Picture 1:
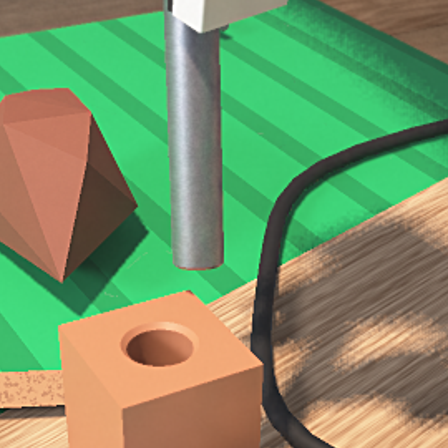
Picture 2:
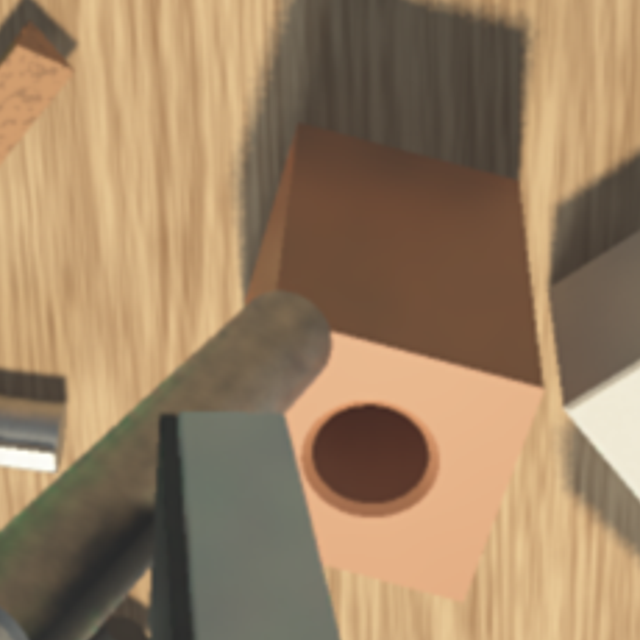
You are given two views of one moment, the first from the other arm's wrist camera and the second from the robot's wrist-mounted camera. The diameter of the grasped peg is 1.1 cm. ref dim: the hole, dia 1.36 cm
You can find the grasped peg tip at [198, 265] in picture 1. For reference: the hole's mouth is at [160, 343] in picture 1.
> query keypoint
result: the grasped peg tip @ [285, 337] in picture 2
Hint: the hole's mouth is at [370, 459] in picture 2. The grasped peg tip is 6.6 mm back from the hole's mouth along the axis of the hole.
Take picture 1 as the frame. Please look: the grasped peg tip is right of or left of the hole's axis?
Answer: Right

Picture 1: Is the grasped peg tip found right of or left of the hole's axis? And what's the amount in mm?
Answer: Right, 8 mm

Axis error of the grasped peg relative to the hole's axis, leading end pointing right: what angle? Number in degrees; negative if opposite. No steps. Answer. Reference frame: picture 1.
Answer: 1.2

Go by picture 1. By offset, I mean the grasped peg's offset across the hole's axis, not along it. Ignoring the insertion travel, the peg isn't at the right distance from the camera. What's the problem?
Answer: It's too far from the camera.

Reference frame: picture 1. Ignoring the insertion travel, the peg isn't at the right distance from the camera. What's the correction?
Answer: Bring it closer to the camera.

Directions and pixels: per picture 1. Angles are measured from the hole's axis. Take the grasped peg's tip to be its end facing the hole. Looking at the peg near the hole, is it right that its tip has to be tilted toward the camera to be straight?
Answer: No

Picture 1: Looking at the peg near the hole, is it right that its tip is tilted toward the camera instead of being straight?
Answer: Yes

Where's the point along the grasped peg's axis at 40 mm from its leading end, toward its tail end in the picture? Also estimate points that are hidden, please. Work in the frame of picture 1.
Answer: [193, 71]

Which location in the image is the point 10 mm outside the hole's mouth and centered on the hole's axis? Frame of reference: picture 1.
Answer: [159, 301]

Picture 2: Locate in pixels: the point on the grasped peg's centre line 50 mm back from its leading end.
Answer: [122, 504]

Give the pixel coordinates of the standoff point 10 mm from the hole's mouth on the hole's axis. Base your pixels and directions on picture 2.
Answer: [368, 507]

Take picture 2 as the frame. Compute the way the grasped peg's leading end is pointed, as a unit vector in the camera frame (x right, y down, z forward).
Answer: [0.37, -0.23, 0.90]

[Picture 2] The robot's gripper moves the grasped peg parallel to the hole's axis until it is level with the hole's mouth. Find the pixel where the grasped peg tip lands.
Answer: [288, 309]

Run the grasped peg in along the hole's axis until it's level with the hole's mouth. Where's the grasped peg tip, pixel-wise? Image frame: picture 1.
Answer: [198, 291]
